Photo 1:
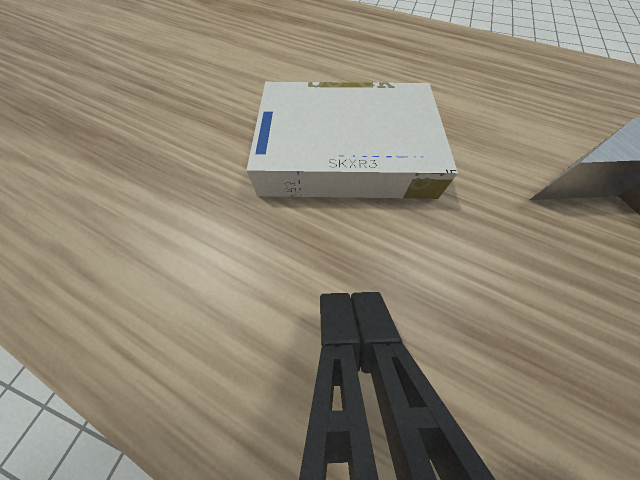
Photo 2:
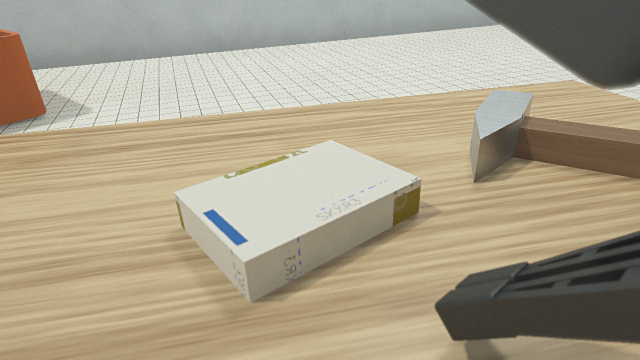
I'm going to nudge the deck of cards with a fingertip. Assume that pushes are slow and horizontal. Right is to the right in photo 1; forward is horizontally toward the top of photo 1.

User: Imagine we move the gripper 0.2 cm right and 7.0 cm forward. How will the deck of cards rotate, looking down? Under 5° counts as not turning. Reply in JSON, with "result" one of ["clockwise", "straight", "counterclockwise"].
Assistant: {"result": "straight"}

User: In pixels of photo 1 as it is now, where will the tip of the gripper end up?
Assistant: [345, 152]

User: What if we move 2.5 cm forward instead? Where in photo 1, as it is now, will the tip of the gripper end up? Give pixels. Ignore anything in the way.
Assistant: [346, 239]

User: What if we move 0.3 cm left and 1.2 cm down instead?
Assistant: [339, 311]
